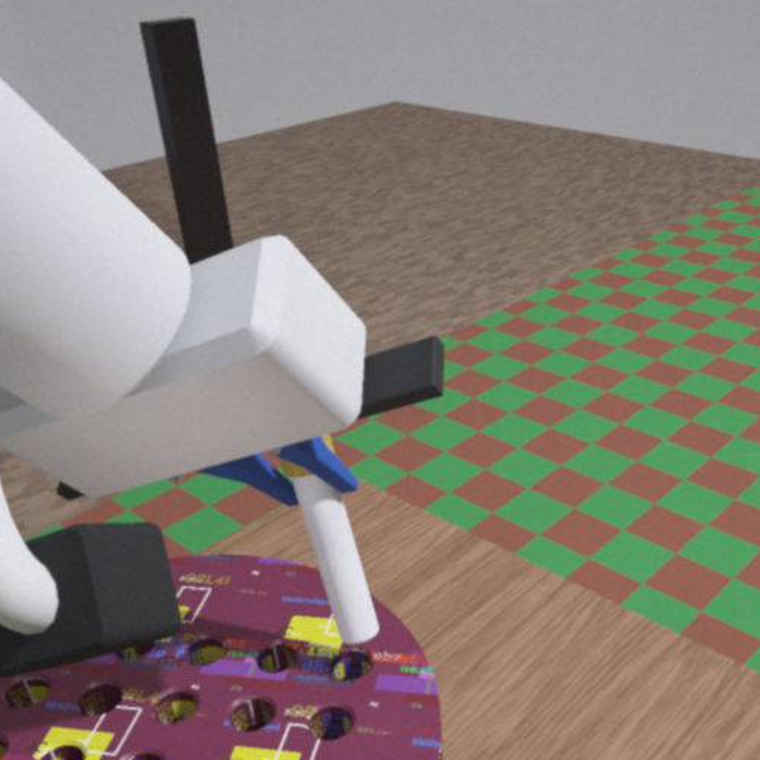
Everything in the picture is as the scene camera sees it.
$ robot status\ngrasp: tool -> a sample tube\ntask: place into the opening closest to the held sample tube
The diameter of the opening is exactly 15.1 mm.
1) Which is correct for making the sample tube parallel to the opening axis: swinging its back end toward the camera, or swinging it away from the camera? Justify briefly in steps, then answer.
Bottom at (360, 634)
50 mm back along its center line: (322, 506)
If it were straight, that would be at (346, 519)
The difference has a component of 20.5 px away from the camera
At about 1.73 px/mm, that's 20.5 / 1.73 = 11.8 mm
Its back end leans asin(11.8 / 50) = 14° that way, so its bottom points toward the camera
So: Toward
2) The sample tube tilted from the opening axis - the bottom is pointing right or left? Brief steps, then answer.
Bottom at (360, 634)
50 mm back along its center line: (322, 506)
If it were straight, that would be at (346, 519)
The difference has a component of 22.8 px left
At about 3.09 px/mm, that's 22.8 / 3.09 = 7.4 mm
Its back end leans asin(7.4 / 50) = 9° that way, so its bottom points right
So: Right
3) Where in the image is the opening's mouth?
(350, 662)
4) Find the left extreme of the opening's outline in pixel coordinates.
(329, 665)
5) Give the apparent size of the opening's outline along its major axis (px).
42 px
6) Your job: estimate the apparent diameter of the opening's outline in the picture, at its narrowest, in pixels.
29 px
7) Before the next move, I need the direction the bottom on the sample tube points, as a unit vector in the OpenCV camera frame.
[0.21, 0.90, 0.39]
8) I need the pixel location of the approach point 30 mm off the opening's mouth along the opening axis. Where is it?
(342, 599)
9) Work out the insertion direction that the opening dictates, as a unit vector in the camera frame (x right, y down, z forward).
[0.02, 0.81, 0.58]
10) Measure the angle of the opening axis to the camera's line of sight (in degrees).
46 degrees
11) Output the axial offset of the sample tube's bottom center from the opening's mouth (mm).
14.6 mm
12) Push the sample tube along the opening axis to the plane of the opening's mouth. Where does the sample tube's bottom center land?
(363, 664)
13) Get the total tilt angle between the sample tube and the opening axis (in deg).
16 degrees
